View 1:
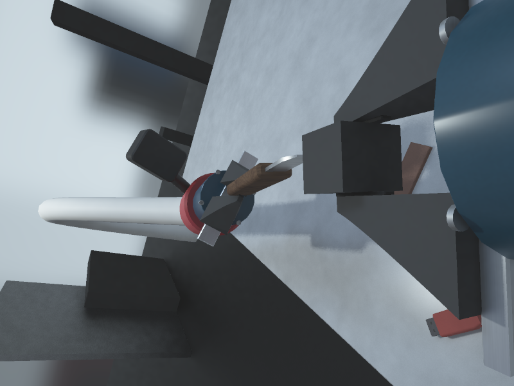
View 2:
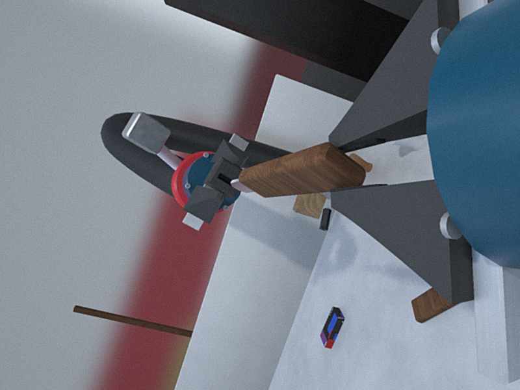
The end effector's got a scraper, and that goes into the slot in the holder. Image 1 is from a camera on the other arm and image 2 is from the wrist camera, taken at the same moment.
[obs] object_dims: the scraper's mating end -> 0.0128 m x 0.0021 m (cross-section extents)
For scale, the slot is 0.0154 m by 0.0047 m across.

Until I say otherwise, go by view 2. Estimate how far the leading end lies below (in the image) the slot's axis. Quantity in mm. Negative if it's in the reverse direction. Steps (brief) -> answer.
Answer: Leading end at [235, 187], slot at [227, 180]
Gap along the axis ≈ 26.3 mm
Pushed straight in, it lands at [227, 188]
Its miss has a component of 7.8 px down in the image
Scale that way ≈ 1.33 px/mm
Offset = 7.8 / 1.33 = 5.9 mm
Answer: 5.9
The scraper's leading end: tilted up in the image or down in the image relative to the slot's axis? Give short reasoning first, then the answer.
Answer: Leading end at [235, 187]
50 mm back along its center line: [265, 181]
If it were straight, that would be at [255, 186]
The difference has a component of 4.7 px up in the image
At about 1.86 px/mm, that's 4.7 / 1.86 = 2.5 mm
Its rear end leans asin(2.5 / 50) = 3° that way, so its leading end points down in the image
Answer: down
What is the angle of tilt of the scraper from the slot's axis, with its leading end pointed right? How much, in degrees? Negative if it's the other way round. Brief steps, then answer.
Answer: Leading end at [235, 187]
50 mm back along its center line: [265, 181]
If it were straight, that would be at [255, 186]
The difference has a component of 10.2 px right
At about 1.78 px/mm, that's 10.2 / 1.78 = 5.7 mm
Its rear end leans asin(5.7 / 50) = 7° that way, so its leading end points left
Answer: -7
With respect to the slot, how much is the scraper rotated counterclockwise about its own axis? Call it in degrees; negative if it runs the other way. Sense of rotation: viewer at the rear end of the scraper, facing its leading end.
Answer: 0
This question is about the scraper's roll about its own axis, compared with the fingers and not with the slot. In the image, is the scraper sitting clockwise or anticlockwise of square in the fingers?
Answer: clockwise
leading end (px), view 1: [300, 155]
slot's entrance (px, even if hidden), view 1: [327, 159]
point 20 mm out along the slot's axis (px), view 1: [302, 164]
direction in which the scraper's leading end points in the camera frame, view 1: [0.30, -0.13, -0.95]
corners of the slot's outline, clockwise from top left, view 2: [220, 172], [237, 182], [234, 188], [217, 177]
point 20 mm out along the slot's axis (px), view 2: [233, 179]
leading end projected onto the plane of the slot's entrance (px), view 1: [333, 146]
